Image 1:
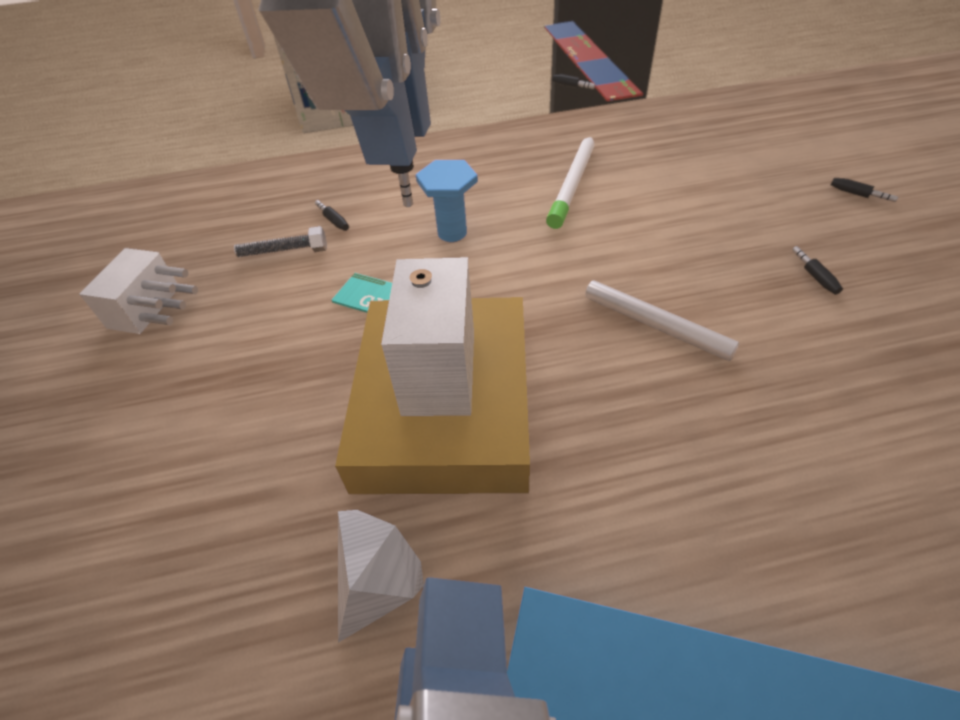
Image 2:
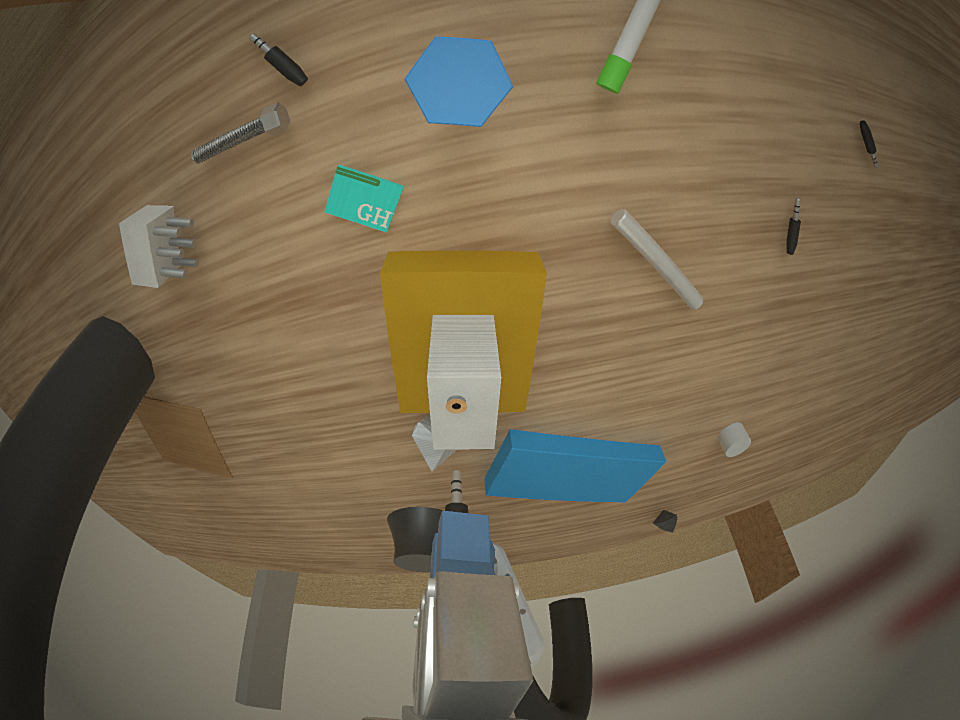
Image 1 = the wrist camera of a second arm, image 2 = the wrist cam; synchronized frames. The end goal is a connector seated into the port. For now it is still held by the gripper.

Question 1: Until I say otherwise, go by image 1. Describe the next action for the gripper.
It's lined up and straight, so push it straight in.
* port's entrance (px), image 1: [420, 276]
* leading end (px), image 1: [408, 205]
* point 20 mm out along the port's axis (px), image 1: [413, 233]
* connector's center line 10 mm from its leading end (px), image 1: [404, 178]
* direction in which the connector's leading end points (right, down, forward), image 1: [0.05, 0.65, 0.76]
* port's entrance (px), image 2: [456, 406]
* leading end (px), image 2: [456, 472]
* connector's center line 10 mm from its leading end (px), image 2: [456, 497]
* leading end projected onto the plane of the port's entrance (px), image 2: [456, 406]
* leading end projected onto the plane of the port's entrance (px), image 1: [420, 276]
